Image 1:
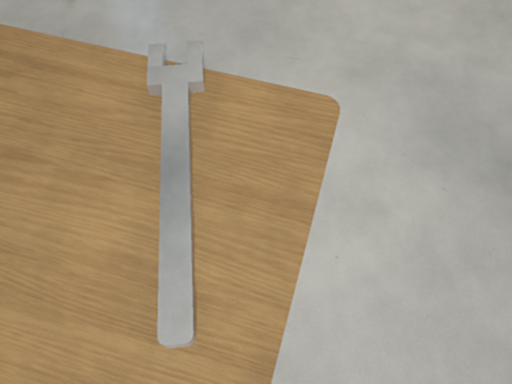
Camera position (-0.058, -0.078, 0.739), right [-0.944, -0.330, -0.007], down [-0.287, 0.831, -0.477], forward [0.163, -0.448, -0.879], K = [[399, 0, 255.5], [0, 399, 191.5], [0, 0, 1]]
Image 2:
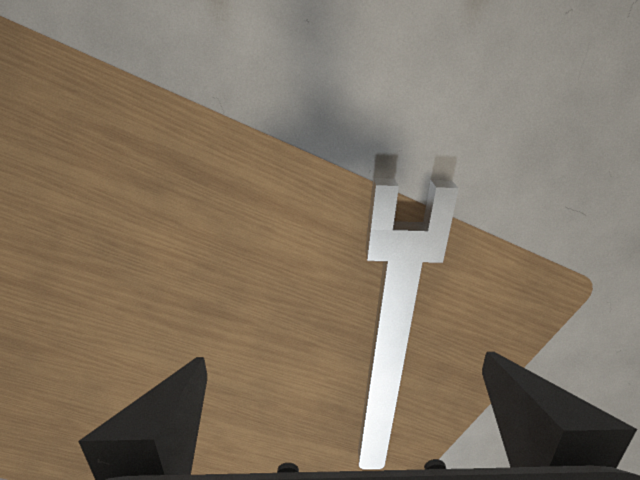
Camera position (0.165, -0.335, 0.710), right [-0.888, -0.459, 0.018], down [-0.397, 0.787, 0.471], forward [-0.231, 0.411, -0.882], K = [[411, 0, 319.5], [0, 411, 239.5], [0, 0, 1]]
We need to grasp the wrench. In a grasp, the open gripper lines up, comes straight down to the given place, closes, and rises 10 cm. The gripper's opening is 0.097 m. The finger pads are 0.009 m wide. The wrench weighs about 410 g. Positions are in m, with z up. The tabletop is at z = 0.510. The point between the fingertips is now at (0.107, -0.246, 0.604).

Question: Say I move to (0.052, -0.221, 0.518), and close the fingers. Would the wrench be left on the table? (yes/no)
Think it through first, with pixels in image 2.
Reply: Open fingertips: (313, 316) and (477, 313)
Their height above the table: 0.008 m
Way in: clear.
The fingers overlap it by 0.003 m from their tips.
Width at the pads: 0.018 m
Once gripped, the pads press on it head-on.
Weight: about 410 g
Center of mass: (390, 338), 0.020 m horizontally from the middle of where it's gripped
The pads can hold that.
Answer: no
